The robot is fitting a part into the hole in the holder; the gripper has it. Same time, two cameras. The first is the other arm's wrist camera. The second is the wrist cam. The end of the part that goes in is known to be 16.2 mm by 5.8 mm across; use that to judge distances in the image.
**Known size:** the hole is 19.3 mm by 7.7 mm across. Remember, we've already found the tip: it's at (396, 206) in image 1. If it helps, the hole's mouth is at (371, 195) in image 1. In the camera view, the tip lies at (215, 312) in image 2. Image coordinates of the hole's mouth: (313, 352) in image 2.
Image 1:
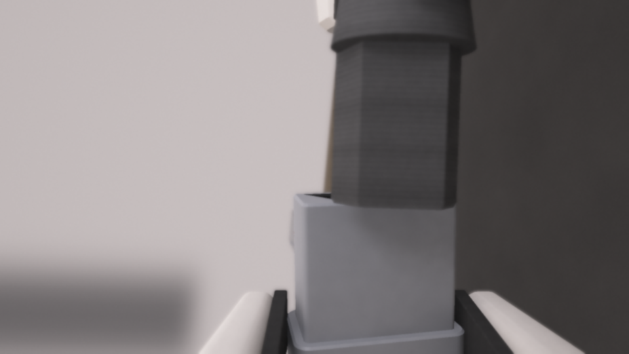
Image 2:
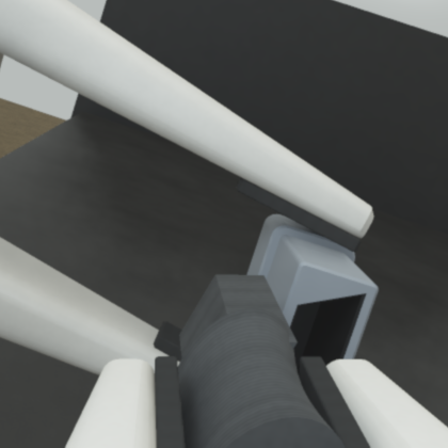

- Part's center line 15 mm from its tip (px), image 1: (400, 85)
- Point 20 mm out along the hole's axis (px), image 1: (371, 65)
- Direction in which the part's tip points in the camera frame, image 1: [-0.03, 1.00, 0.01]
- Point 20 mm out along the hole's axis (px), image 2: (344, 416)
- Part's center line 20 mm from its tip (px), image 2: (232, 381)
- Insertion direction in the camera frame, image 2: [0.06, -0.08, 0.99]
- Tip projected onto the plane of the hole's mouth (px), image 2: (215, 311)
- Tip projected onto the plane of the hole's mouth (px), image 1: (396, 212)
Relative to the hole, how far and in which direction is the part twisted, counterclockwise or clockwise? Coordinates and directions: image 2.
It's twisted 12° clockwise.
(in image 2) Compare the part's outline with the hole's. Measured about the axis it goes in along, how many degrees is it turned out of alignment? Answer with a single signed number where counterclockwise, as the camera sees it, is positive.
-12 degrees
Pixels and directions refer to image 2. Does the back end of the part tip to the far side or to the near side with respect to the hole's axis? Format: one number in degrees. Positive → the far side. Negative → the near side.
6
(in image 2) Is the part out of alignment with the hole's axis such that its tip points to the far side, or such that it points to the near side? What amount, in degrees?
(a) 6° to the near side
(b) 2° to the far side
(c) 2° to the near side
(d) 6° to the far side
a
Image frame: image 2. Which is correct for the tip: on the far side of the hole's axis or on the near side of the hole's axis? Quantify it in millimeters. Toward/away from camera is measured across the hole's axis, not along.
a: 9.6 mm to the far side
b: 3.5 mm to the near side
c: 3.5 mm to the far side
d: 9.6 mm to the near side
d
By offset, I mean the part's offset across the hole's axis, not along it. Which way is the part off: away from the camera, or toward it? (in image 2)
toward
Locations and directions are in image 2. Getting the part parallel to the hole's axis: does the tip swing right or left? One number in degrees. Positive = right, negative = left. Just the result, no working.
2
